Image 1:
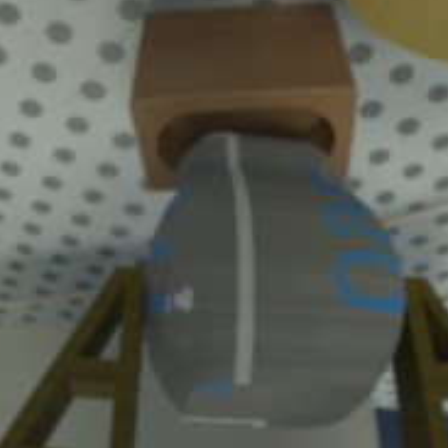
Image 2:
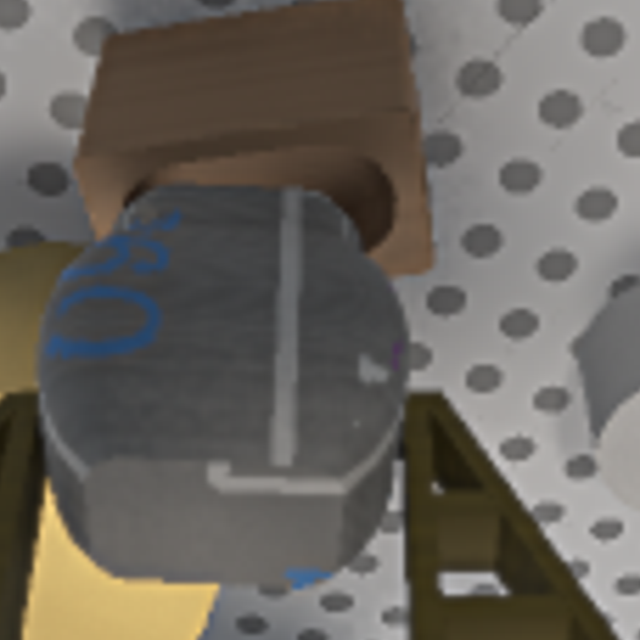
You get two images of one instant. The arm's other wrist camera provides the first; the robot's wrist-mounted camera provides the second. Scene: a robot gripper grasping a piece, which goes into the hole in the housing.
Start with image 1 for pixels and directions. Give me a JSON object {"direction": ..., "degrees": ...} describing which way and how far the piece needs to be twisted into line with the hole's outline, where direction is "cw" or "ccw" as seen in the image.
{"direction": "ccw", "degrees": 13}
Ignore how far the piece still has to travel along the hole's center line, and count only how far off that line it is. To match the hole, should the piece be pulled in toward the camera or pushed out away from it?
Pulled in
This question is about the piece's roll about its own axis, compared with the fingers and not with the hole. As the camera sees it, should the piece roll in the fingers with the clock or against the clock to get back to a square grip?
against the clock
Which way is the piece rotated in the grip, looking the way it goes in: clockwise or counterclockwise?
clockwise
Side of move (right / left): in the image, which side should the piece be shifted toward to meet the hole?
Left
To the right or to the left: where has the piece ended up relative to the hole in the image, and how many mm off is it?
To the right, 2.0 mm
